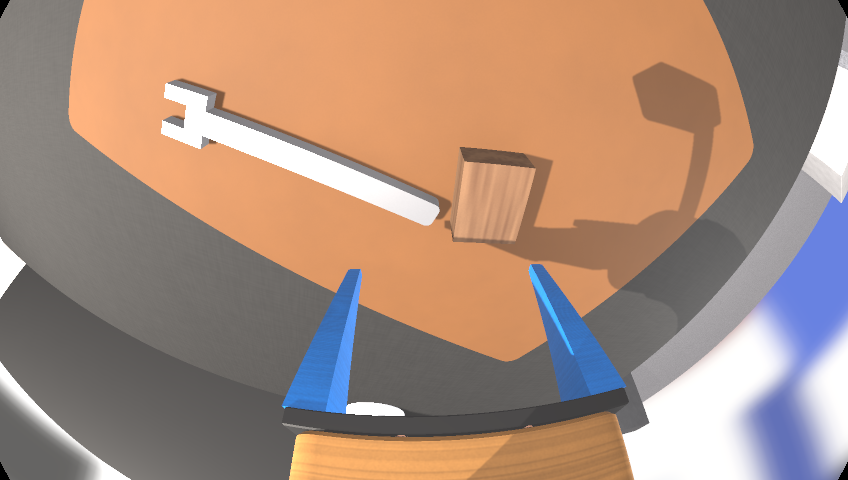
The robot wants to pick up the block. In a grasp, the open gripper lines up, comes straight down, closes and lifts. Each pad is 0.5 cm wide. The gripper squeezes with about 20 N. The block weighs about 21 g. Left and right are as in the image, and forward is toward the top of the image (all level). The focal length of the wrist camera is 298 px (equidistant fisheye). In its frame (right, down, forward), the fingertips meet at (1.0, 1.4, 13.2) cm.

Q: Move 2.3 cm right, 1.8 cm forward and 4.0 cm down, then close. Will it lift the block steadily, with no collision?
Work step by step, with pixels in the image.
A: Open fingertips: (412, 191) and (553, 191)
Their height above the table: 1.3 cm
Way in: clear.
The fingers overlap it by 0.7 cm from their tips.
Width at the pads: 3.5 cm
Once gripped, the pads press on it head-on.
Weight: about 21 g
Center of mass: (489, 197), 0.5 cm horizontally from the middle of where it's gripped
The pads can hold that.
Answer: Yes

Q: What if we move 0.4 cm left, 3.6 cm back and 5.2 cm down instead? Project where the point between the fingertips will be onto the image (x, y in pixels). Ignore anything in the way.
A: (432, 255)

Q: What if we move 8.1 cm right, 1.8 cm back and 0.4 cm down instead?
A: (588, 284)

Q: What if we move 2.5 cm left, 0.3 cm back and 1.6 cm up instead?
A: (389, 303)

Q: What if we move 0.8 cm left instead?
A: (429, 270)
